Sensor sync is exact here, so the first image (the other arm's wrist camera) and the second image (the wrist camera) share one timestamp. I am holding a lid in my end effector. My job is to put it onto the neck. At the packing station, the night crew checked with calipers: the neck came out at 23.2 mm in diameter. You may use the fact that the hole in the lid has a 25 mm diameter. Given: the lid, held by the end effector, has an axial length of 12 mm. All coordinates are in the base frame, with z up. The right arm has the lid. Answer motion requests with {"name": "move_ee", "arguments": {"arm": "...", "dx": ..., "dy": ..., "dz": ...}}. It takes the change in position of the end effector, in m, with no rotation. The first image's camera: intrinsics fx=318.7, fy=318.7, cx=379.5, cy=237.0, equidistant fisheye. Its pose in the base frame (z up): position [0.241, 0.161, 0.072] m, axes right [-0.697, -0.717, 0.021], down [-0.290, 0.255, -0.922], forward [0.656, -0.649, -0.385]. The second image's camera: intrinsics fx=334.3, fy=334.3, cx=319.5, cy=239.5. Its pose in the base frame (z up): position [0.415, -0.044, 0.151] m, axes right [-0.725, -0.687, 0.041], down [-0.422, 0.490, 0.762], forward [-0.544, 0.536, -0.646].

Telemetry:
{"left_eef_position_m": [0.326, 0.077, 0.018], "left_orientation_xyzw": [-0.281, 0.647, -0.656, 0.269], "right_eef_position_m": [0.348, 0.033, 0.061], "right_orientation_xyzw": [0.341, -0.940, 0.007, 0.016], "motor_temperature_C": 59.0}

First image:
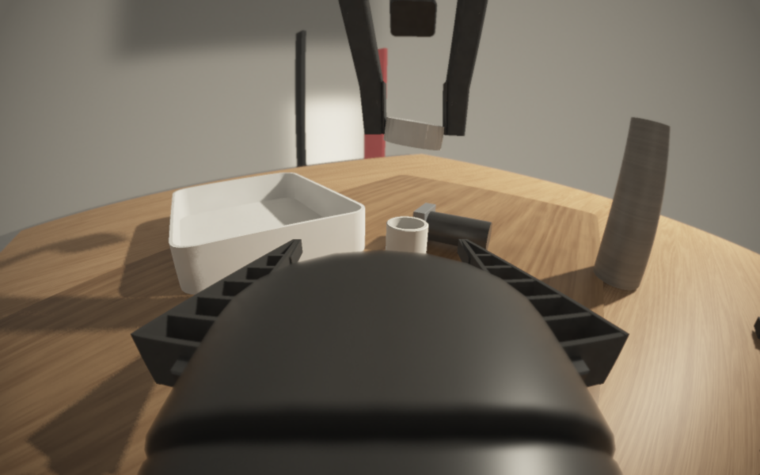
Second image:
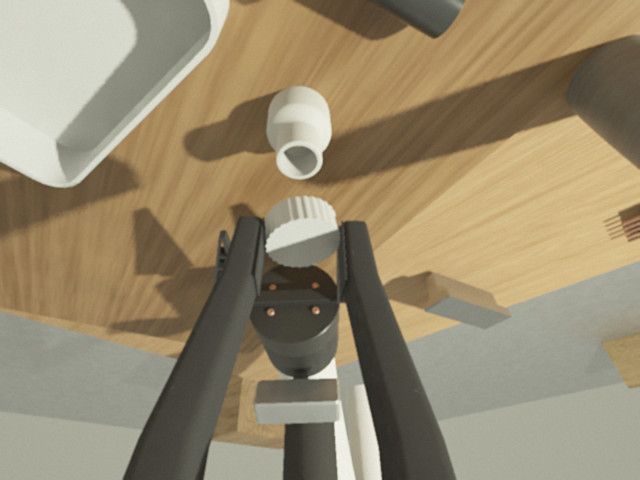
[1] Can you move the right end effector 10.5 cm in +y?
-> {"name": "move_ee", "arguments": {"arm": "right", "dx": 0.000, "dy": 0.105, "dz": 0.000}}
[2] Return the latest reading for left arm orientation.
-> [-0.281, 0.647, -0.656, 0.269]
